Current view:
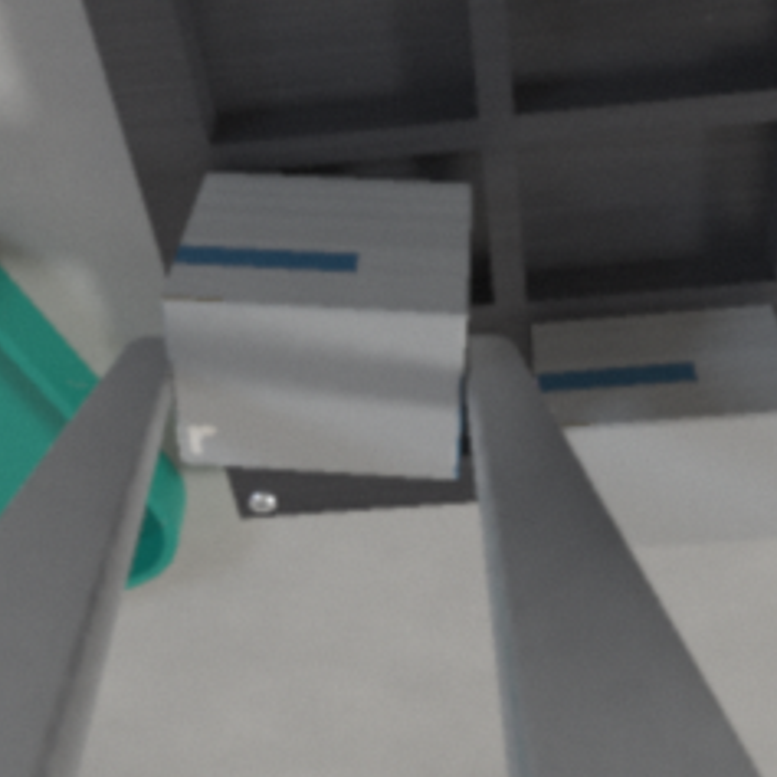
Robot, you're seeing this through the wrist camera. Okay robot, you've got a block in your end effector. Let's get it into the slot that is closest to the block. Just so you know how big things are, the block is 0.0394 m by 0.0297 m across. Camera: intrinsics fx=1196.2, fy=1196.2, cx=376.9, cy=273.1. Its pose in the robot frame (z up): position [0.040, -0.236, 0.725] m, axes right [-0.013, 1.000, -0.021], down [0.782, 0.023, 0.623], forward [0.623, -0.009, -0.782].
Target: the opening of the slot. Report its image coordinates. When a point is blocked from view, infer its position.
(361, 242)
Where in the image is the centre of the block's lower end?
(340, 257)
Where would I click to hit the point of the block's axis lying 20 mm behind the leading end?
(325, 338)
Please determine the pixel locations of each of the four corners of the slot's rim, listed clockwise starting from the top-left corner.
(215, 174), (481, 148), (495, 305), (254, 325)
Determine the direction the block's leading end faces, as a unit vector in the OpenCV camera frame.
[0.08, -0.59, 0.80]
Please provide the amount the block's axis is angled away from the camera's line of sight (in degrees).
36.3
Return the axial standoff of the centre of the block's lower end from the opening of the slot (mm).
3.7
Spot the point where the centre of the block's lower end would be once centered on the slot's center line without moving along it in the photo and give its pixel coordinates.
(360, 256)
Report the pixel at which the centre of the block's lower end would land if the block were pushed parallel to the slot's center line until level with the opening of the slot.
(341, 243)
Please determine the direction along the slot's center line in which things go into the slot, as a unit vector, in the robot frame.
[0.00, 0.00, -1.00]
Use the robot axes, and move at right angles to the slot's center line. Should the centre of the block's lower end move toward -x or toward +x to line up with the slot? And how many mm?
0.3 mm -x
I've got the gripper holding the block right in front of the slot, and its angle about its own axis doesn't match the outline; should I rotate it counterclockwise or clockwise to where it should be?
Rotate it 7.3° counterclockwise.
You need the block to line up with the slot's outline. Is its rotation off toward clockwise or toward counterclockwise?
It's off toward clockwise.
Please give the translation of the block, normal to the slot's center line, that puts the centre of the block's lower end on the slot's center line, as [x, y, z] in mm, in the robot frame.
[-0.3, 3.2, 0.0]
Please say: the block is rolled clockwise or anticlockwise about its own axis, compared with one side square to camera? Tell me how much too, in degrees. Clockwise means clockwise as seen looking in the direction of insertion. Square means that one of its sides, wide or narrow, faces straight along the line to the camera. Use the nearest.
9.4 degrees anticlockwise
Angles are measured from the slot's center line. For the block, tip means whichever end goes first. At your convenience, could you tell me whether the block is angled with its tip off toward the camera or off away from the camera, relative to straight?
Away
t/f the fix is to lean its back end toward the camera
false
